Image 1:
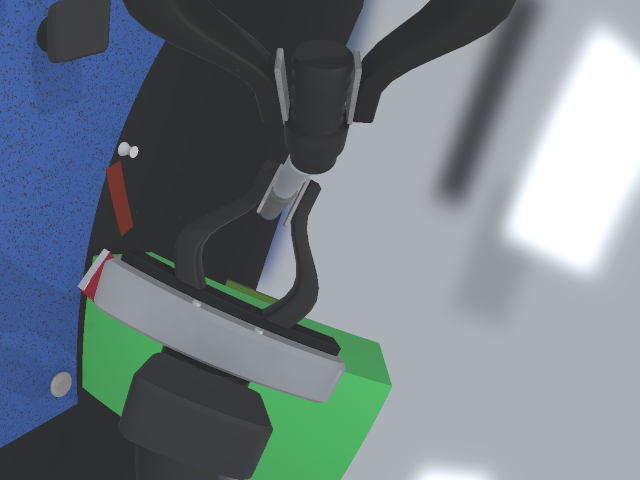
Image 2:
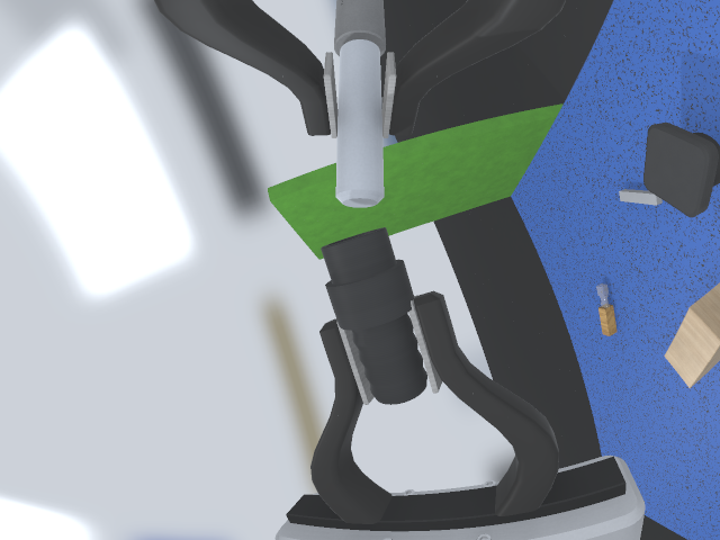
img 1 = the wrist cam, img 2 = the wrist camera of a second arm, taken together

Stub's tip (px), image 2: x=359, y=203
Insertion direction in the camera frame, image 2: [0.00, -1.00, 0.08]
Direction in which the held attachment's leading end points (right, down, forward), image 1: [-0.08, 0.38, 0.92]
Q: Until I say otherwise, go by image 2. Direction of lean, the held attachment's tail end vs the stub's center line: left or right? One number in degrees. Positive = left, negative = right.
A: -18
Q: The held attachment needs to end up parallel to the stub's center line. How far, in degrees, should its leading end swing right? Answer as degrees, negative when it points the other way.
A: 18
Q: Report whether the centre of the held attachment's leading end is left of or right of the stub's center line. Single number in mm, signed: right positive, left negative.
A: -2.0
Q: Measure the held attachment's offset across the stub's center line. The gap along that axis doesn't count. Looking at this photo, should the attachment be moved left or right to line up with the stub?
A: It should be moved right.
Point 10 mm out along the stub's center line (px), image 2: x=359, y=236
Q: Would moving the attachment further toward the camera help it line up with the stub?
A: No
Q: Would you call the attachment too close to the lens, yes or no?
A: Yes
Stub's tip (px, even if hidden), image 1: x=305, y=158
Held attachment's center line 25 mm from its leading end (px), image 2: x=378, y=318
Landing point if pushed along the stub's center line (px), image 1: x=307, y=163
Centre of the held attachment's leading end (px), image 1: x=313, y=156
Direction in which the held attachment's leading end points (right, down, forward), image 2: [-0.30, -0.94, -0.14]
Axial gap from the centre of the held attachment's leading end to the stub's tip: 10.6 mm
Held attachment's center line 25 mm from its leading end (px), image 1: x=317, y=113
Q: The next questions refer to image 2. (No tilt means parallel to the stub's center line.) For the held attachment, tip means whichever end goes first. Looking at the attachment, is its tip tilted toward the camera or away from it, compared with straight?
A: toward
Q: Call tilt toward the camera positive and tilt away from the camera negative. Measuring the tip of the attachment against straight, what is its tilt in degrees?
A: +13°
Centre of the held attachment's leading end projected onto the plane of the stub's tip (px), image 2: x=353, y=201
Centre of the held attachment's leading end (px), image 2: x=353, y=237
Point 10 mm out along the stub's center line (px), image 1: x=310, y=150
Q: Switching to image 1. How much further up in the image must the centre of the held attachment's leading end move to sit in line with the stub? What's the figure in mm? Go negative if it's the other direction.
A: 2.5
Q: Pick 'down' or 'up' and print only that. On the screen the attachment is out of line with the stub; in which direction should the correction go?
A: up
